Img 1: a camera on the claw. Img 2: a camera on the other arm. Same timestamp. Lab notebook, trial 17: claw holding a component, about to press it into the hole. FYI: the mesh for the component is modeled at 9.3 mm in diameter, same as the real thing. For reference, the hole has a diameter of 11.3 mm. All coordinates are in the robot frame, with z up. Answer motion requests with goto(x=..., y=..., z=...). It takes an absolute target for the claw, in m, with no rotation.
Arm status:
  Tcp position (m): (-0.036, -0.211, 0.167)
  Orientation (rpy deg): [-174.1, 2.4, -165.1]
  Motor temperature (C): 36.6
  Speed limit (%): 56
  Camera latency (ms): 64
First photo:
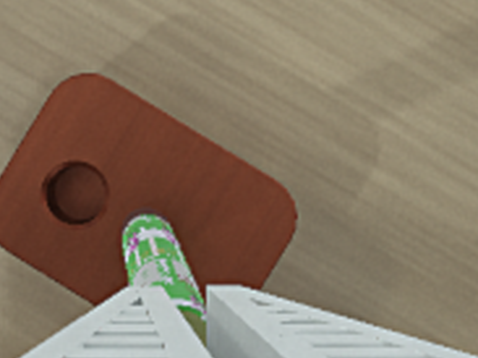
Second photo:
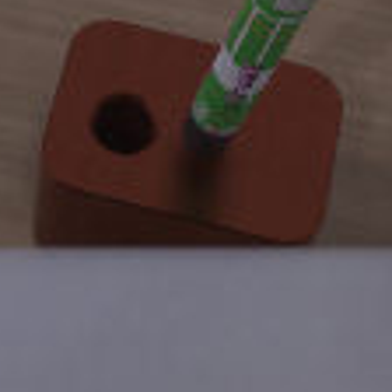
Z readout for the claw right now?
0.167
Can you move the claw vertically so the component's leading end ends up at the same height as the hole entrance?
goto(x=-0.036, y=-0.211, z=0.166)
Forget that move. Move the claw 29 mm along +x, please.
goto(x=-0.007, y=-0.211, z=0.167)
